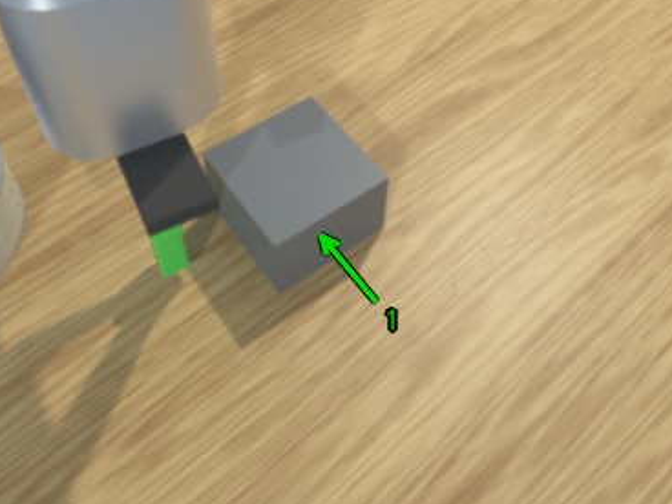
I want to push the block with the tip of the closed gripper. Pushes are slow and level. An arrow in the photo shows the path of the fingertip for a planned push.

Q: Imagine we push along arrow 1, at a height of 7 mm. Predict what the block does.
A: It slides along with almost no turn.
